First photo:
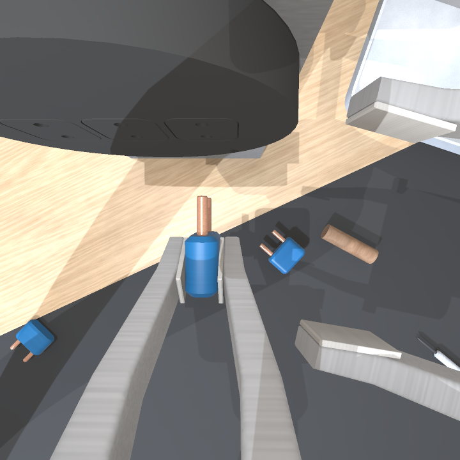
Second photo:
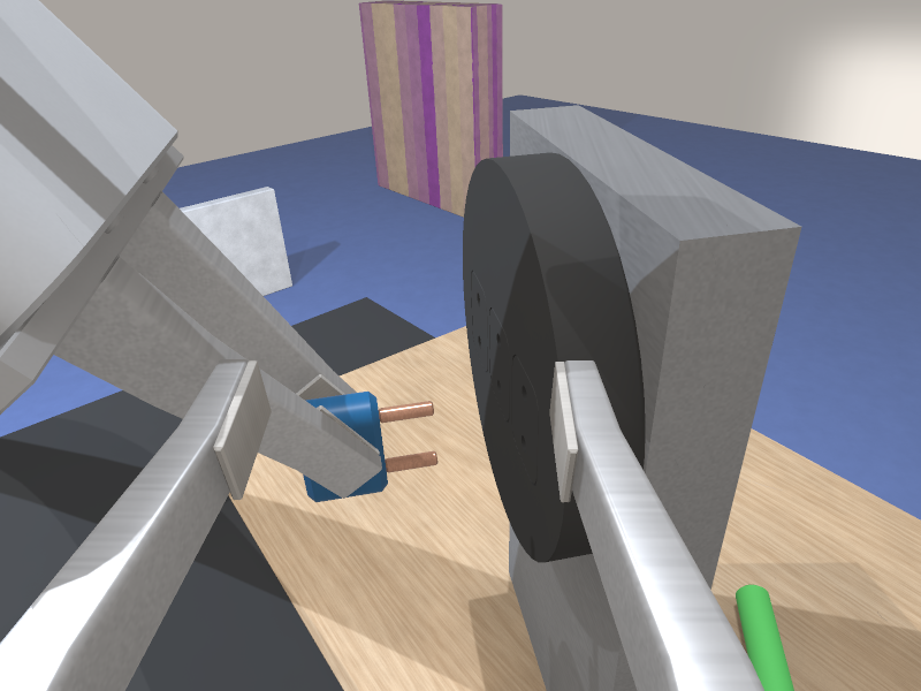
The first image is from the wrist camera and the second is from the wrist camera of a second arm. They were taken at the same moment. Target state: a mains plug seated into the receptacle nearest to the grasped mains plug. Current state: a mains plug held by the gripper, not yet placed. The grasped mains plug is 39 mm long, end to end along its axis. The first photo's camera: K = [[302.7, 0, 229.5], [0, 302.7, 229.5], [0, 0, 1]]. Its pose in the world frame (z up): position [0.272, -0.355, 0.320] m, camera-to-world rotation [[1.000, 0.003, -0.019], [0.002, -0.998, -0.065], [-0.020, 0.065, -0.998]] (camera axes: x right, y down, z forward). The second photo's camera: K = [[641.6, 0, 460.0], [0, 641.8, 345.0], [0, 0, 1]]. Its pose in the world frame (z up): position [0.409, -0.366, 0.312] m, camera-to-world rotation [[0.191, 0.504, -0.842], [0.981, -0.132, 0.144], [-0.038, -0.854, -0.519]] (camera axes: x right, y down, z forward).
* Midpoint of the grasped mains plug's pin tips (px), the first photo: [204, 196]
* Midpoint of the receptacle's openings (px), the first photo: [204, 131]
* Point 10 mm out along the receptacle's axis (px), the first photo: [204, 155]
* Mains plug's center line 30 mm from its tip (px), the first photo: [204, 266]
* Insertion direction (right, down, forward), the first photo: [0.00, -1.00, -0.07]
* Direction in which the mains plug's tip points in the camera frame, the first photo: [0.00, -1.00, -0.07]
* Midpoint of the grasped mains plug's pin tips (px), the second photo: [435, 433]
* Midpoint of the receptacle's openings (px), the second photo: [524, 419]
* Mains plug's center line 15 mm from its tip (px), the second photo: [385, 441]
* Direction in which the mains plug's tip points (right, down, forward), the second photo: [0.98, -0.13, 0.14]
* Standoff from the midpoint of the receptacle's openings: 27.5 mm
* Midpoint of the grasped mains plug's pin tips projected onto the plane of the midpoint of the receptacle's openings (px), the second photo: [524, 419]
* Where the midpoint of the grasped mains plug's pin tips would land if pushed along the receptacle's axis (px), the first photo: [204, 131]
